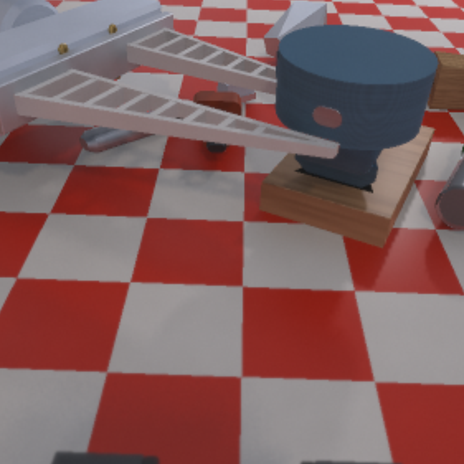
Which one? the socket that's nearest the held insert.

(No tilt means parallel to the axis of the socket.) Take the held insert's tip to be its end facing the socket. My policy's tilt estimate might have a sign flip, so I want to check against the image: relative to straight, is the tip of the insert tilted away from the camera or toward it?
The tip is tilted away from the camera.
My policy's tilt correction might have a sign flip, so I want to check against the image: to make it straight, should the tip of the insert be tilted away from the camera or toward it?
The tip should be tilted toward the camera.
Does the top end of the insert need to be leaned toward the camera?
No
